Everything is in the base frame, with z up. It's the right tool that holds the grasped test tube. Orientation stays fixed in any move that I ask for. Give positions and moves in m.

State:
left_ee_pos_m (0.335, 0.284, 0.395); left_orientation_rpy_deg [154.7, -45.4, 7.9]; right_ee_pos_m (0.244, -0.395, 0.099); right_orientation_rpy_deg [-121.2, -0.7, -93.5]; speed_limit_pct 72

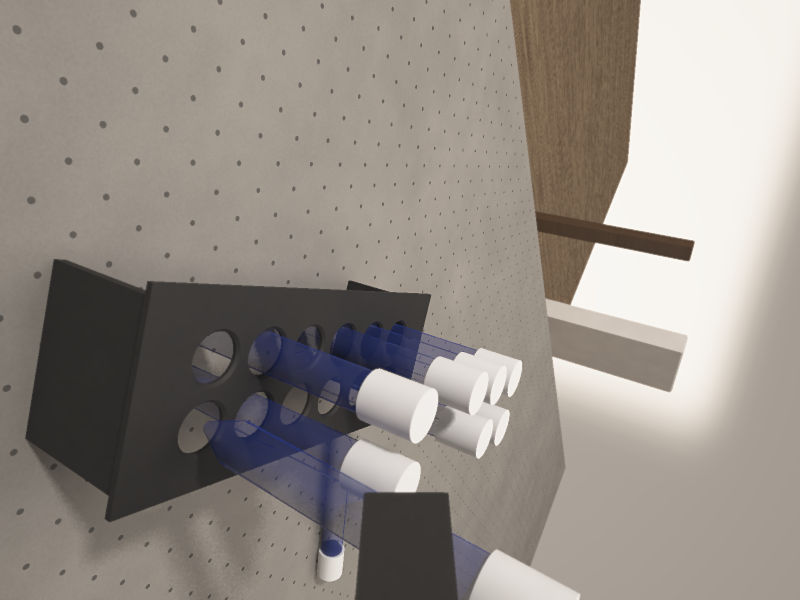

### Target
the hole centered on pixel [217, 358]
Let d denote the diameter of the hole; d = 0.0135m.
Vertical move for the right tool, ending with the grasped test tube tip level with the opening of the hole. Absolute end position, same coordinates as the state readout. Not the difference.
(0.244, -0.395, 0.096)
